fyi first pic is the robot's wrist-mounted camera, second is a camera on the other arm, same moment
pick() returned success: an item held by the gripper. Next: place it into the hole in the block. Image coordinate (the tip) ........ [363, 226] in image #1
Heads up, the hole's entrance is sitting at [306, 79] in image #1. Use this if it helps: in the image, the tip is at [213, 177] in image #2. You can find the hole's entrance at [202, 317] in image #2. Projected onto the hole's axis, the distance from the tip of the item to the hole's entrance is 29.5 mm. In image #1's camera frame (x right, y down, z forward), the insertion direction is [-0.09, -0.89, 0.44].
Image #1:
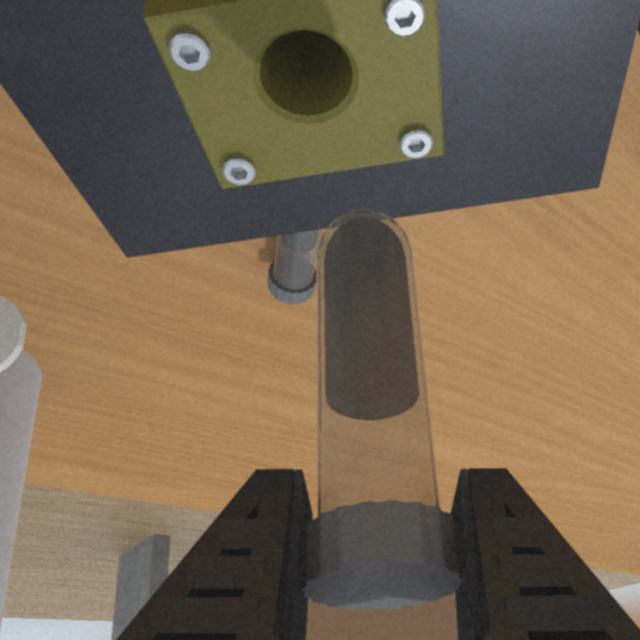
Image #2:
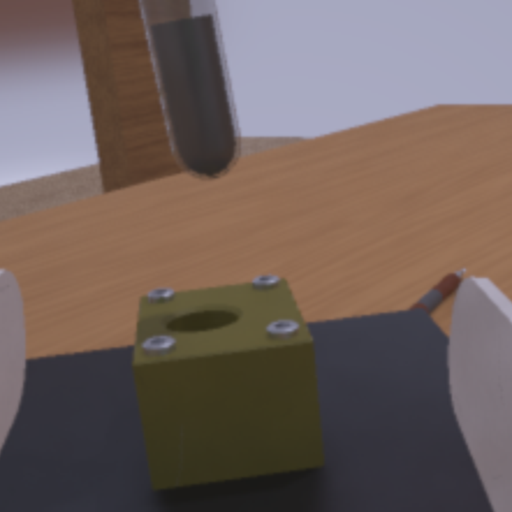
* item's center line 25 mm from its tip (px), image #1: [369, 348]
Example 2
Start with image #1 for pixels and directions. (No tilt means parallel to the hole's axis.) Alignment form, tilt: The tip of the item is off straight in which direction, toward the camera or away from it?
The tip is off straight by 4.4° away from the camera.
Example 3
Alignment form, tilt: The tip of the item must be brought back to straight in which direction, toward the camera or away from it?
The tip must be brought back 4.4° toward the camera.
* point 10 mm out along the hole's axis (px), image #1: [308, 118]
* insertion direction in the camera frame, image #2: [0.09, 0.94, 0.34]
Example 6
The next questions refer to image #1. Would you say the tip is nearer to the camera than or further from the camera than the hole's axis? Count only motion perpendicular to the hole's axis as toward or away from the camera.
further
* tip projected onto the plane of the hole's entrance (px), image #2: [228, 304]
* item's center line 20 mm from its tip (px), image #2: [194, 85]
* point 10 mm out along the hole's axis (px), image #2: [196, 274]
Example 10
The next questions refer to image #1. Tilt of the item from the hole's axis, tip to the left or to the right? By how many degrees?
1.6° right
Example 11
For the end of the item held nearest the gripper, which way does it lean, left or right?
left
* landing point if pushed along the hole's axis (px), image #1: [352, 104]
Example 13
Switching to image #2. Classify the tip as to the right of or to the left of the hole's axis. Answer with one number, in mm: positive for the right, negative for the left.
6.4
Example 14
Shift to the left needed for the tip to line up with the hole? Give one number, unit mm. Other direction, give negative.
6.4
